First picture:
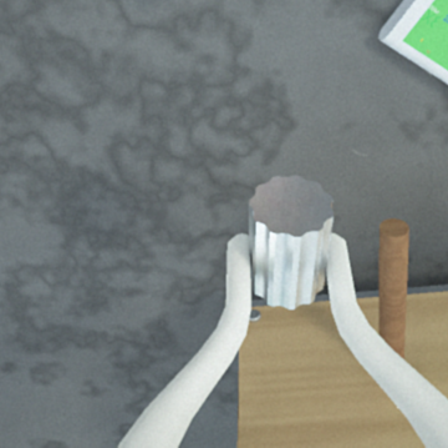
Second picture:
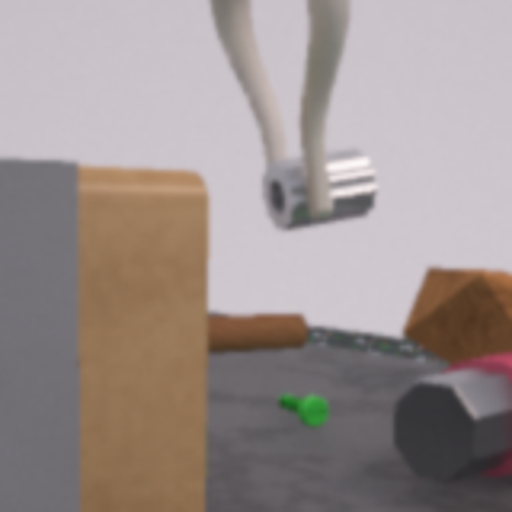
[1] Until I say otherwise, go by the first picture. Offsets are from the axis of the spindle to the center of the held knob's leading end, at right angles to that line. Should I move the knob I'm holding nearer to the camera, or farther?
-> I should move it farther.
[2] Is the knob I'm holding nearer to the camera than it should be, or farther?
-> It's nearer than it should be.
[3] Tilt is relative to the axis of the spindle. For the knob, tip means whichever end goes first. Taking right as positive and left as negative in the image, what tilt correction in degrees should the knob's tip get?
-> 7°
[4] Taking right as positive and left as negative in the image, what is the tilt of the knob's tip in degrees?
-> -7°
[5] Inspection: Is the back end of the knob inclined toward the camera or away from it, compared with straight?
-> The back end is inclined 9° toward the camera.
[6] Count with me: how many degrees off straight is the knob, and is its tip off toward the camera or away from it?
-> 9 degrees, away from the camera.
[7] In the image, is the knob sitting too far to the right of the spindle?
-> No
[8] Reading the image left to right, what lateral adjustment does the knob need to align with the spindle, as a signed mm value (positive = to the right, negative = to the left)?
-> +27.3 mm
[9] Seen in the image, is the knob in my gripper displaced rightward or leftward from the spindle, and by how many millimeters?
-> Leftward, 27.3 mm
